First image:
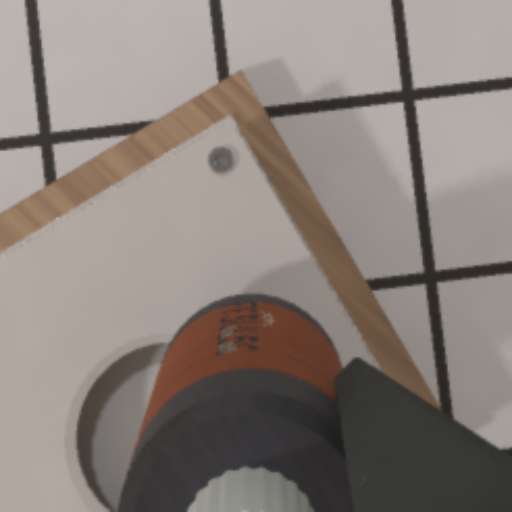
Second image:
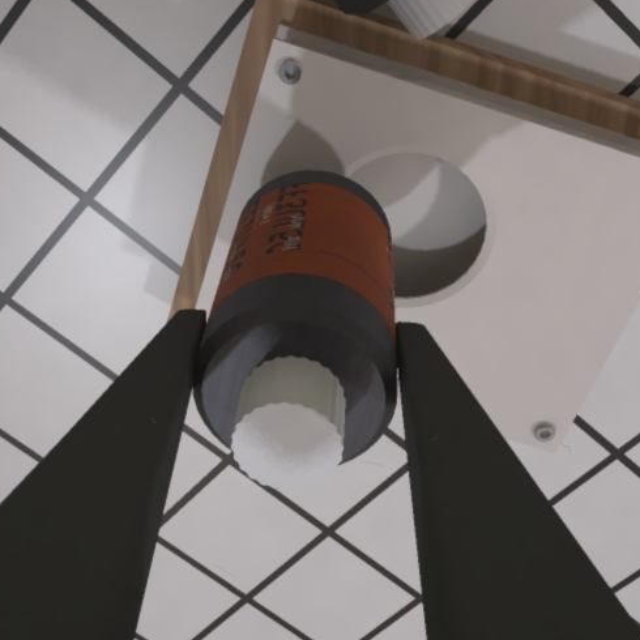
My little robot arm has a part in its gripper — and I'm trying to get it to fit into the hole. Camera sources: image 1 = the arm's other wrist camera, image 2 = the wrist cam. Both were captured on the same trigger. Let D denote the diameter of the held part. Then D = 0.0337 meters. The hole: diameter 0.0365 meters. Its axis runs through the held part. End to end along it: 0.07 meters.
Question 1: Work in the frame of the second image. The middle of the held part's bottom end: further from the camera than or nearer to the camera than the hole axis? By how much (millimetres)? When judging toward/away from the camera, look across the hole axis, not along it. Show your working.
The second image: leading end at [313, 238], hole at [406, 230]
The first image: leading end at [251, 385], hole at [170, 439]
Let g be the gap along the axis, d the offset away from the second image's camera, and s the offset to the right in the second image
s ≈ -20.5 mm
In the second image it looks -0.3 mm out along the axis: 0.41 g + 0.91 d + 0.11 s = -0.3
In the first image it looks -10.8 mm out along the axis: 0.38 g - 0.5 d + 0.78 s = -10.8
Solving: g = 10.3 mm, d = -2.5 mm
=> Nearer, 2.5 mm

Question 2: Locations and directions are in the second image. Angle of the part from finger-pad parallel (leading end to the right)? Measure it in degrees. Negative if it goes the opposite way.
2

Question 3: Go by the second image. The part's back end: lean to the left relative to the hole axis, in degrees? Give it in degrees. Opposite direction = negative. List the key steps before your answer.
Leading end at [313, 238]
50 mm back along its center line: [296, 370]
If it were straight, that would be at [298, 361]
The difference has a component of 2.3 px to the left
At about 5.91 px/mm, that's 2.3 / 5.91 = 0.4 mm
Its back end leans asin(0.4 / 50) = 0° that way
=> 0

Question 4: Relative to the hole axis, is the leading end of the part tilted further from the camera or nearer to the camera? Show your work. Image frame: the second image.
If it were straight, the part would be seen about 25° from end-on
It's seen about 27° from end-on
Its back end leans 27 - 25 = 2° further from the camera, so its leading end points nearer to the camera
=> Nearer
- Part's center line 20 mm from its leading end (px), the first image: [251, 425]
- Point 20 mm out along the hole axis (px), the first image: [163, 487]
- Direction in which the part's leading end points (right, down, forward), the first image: [-0.01, 0.06, 1.00]
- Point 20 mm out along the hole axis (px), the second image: [410, 268]
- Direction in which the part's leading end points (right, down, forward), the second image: [0.07, -0.48, 0.87]
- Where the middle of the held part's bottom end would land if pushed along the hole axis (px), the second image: [316, 219]
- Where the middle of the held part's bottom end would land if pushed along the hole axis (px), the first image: [250, 366]
